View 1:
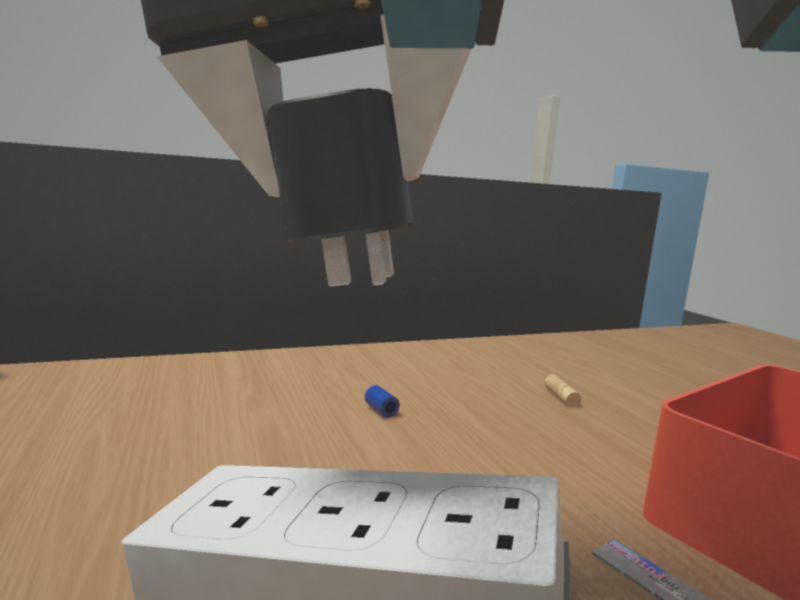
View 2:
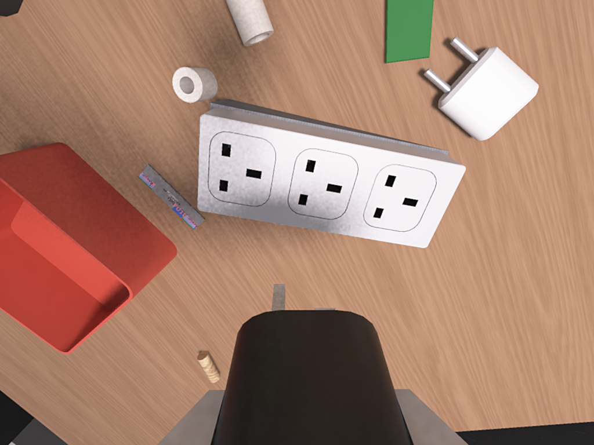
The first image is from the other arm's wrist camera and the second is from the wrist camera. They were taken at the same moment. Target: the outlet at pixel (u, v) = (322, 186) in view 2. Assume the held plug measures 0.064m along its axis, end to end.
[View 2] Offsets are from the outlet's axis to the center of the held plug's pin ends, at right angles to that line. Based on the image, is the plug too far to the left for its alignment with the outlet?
Yes

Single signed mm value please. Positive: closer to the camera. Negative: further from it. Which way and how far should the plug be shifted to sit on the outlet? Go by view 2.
17

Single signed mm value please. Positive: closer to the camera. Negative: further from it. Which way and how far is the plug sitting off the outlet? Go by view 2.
-17

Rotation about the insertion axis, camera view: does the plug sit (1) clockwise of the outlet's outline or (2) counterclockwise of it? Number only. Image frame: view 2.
2
